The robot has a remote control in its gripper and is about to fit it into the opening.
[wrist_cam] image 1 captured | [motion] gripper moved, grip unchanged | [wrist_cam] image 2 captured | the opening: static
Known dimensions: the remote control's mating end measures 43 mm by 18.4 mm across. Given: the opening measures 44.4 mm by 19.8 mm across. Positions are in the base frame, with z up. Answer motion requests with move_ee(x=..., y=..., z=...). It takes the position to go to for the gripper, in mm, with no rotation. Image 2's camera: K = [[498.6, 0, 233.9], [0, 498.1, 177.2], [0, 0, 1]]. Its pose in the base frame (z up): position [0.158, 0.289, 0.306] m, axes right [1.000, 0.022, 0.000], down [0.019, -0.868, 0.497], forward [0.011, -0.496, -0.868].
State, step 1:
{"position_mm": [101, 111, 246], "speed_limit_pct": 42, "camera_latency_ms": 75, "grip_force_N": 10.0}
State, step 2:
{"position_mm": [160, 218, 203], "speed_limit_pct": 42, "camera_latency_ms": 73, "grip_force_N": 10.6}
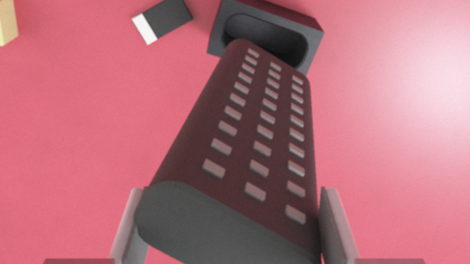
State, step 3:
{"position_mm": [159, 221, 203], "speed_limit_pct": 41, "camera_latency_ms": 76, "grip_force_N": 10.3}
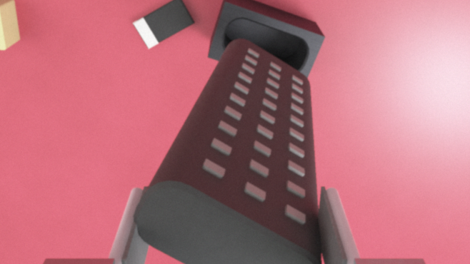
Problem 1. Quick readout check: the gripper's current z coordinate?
203
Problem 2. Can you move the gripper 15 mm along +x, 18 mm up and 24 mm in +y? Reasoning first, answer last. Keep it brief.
Now at [159, 221, 203]
Move by [15, 24, 18]
x: 159 + 15 = 174
y: 221 + 24 = 245
z: 203 + 18 = 221
Answer: move_ee(x=174, y=245, z=221)
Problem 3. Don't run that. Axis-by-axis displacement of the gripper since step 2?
[-1, 3, 0]
